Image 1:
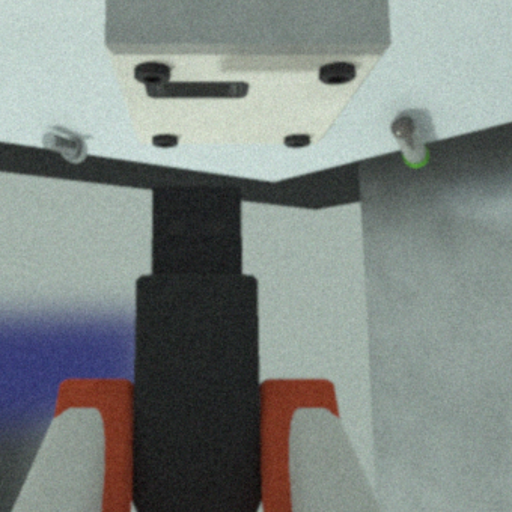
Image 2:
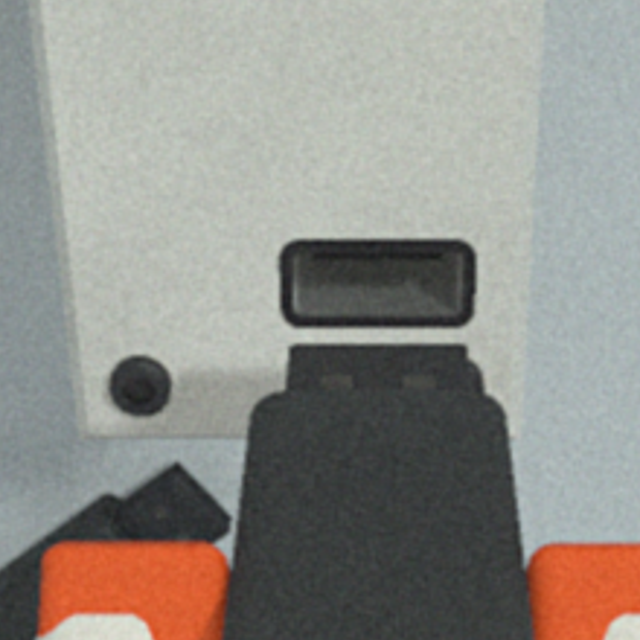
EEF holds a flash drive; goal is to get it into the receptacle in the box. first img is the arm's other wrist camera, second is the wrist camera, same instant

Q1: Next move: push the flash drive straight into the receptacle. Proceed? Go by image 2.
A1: Yes. It's lined up and straight, so guide it straight in.
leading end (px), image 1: [196, 188]
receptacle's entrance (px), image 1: [197, 90]
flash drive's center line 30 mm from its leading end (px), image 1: [196, 417]
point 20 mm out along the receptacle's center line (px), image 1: [197, 229]
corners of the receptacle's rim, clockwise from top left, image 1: [152, 84], [241, 84], [239, 95], [154, 95]
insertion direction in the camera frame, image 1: [0.00, -0.98, 0.20]
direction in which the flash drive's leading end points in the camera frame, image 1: [0.00, -0.98, 0.20]
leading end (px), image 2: [378, 372]
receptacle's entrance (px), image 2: [377, 284]
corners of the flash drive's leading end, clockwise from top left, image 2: [288, 342], [468, 342], [466, 402], [290, 402]
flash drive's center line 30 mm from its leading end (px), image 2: [378, 627]
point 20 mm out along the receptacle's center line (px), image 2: [377, 413]
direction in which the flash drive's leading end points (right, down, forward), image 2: [0.00, -0.60, 0.80]
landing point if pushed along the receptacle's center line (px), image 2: [378, 284]
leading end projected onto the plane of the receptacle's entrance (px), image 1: [196, 90]
